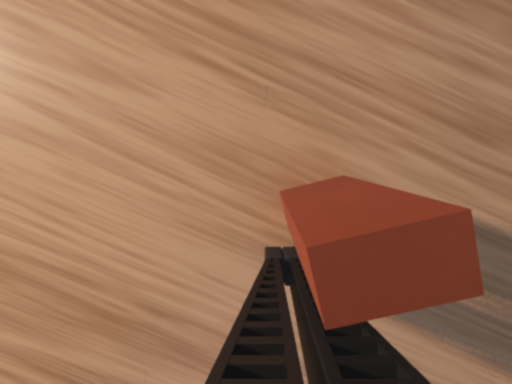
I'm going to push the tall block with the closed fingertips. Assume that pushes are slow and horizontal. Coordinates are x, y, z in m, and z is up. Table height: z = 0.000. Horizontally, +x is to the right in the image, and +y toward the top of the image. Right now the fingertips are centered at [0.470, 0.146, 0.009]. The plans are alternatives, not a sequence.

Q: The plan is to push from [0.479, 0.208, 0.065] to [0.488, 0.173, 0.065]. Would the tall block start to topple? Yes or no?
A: Yes

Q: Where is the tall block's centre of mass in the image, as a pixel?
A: [338, 221]

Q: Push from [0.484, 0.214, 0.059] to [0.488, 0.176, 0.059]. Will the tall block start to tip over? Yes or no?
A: Yes

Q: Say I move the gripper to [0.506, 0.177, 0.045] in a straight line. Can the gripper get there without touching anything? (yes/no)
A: no

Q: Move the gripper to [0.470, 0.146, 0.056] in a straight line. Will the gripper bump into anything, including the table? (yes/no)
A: no

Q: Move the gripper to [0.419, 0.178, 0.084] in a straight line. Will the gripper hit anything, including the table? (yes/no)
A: yes
